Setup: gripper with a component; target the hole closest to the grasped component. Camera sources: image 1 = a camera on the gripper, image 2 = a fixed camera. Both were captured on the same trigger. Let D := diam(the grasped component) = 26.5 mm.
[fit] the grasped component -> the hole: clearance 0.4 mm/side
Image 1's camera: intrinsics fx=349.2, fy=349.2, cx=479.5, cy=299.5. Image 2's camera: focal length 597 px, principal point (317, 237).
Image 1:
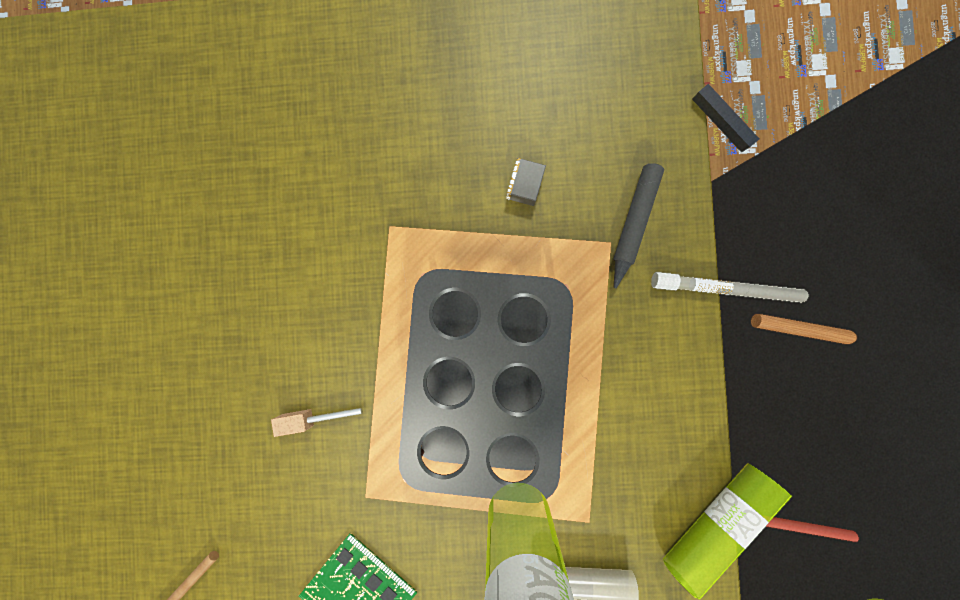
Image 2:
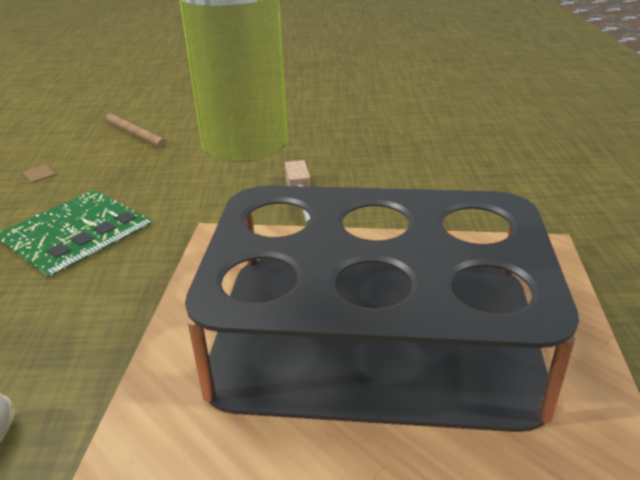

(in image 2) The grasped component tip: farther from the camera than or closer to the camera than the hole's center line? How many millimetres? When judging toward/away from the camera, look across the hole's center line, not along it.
0 mm
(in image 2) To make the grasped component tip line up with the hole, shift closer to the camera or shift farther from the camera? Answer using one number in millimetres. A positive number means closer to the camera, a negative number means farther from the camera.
0
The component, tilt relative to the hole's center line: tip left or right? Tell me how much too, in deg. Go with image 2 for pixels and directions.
0°
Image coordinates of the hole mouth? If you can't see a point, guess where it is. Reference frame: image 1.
(512, 460)
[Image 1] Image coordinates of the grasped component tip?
(518, 512)
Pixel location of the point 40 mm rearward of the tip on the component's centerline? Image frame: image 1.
(527, 586)
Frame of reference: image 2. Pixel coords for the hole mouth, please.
(259, 276)
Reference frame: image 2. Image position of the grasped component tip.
(245, 144)
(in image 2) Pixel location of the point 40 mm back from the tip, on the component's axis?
(231, 10)
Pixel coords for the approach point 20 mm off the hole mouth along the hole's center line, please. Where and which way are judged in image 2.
(254, 229)
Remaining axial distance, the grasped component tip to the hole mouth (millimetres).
52 mm
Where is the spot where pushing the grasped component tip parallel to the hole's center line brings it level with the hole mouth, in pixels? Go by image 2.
(259, 276)
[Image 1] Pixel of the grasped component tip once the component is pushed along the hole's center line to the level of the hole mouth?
(513, 460)
